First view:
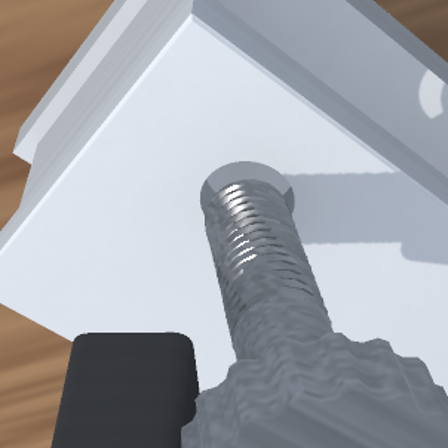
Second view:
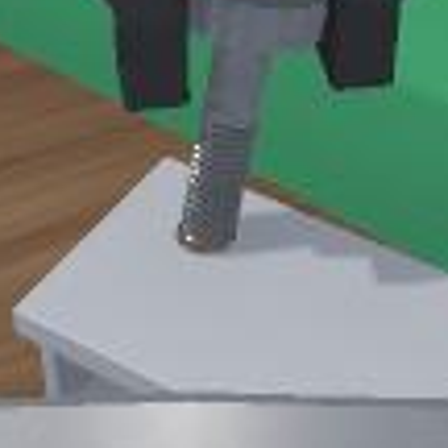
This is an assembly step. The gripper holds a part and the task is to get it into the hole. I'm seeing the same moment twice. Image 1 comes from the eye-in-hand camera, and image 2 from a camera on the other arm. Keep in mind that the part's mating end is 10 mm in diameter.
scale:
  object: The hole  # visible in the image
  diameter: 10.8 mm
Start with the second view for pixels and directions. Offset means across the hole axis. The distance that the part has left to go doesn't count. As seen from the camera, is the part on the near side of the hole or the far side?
near

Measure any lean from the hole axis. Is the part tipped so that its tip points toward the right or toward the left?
Its tip points toward the left.

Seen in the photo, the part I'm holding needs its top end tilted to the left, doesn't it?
Yes

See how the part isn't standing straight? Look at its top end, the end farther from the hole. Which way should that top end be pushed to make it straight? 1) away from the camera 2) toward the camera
2

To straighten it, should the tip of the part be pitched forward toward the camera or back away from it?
The tip should be pitched back away from the camera.

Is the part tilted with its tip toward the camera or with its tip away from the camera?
It's tilted 11° with its tip toward the camera.
